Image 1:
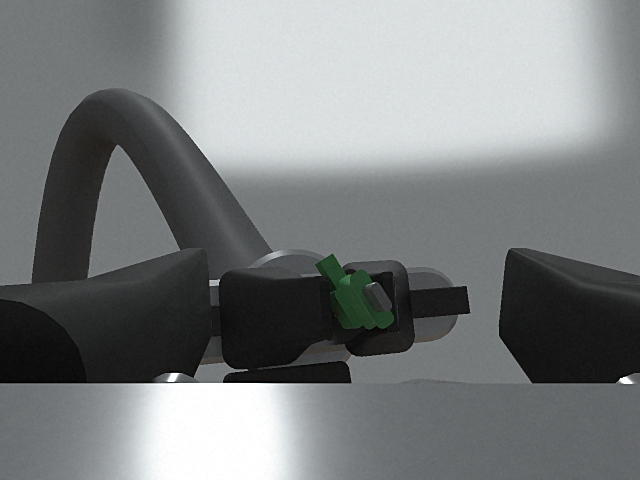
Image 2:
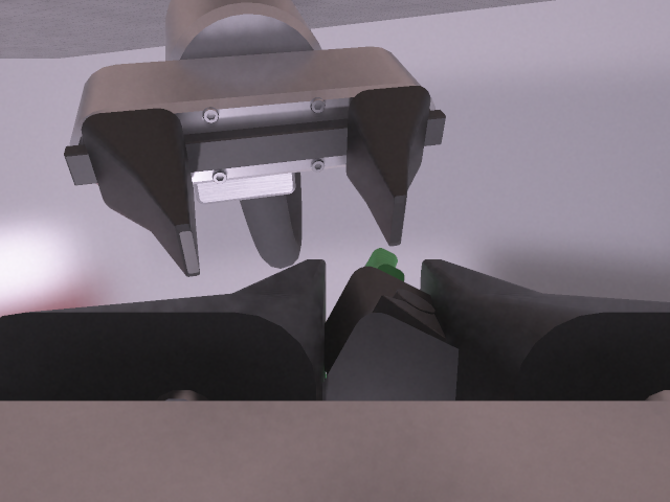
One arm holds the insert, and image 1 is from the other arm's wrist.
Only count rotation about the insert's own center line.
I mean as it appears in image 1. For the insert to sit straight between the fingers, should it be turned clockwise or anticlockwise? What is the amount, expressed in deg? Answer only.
Clockwise, 27.3°
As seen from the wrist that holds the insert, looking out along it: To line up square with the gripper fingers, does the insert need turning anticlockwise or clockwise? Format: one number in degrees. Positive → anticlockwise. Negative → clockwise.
27.3
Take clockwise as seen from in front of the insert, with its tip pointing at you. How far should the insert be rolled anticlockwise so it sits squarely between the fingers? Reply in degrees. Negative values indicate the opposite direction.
-27.3
